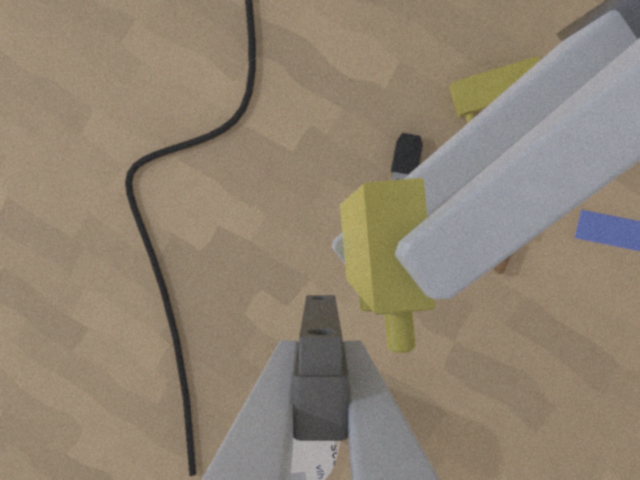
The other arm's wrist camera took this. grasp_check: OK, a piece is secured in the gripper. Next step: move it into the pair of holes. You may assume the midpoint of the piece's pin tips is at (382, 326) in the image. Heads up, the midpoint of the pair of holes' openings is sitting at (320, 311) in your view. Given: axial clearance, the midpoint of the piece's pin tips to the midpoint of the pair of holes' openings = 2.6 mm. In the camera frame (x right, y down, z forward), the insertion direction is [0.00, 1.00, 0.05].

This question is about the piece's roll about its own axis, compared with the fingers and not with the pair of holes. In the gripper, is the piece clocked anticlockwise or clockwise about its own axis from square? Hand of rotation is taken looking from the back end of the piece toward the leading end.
clockwise
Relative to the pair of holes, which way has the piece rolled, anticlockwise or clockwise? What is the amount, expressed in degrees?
anticlockwise, 2 degrees
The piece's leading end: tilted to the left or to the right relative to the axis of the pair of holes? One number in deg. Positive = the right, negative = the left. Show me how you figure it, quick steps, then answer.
Leading end at (382, 326)
30 mm back along its center line: (370, 196)
If it were straight, that would be at (383, 195)
The difference has a component of 12.2 px to the left
At about 4.41 px/mm, that's 12.2 / 4.41 = 2.8 mm
Its back end leans asin(2.8 / 30) = 5° that way, so its leading end points to the right
Answer: 5
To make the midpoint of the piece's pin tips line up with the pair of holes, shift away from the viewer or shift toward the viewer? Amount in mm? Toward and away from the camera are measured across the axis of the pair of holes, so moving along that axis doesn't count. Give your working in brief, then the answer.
Leading end at (382, 326), pair of holes at (320, 311)
Gap along the axis ≈ 2.6 mm
Pushed straight in, it lands at (382, 337)
Its miss has a component of 24.3 px toward the viewer
Scale that way ≈ 0.9 px/mm
Offset = 24.3 / 0.9 = 27.0 mm
Answer: away, 27.0 mm
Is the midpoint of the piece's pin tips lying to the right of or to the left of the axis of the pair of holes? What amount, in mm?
right, 15.8 mm
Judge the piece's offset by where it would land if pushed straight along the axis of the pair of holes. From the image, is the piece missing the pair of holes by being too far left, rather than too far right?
No
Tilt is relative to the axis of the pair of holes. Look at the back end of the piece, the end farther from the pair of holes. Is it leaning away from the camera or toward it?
Away
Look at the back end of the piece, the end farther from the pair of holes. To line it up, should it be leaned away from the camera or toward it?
Toward it
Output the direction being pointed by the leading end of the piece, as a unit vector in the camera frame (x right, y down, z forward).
[0.09, 1.00, 0.01]
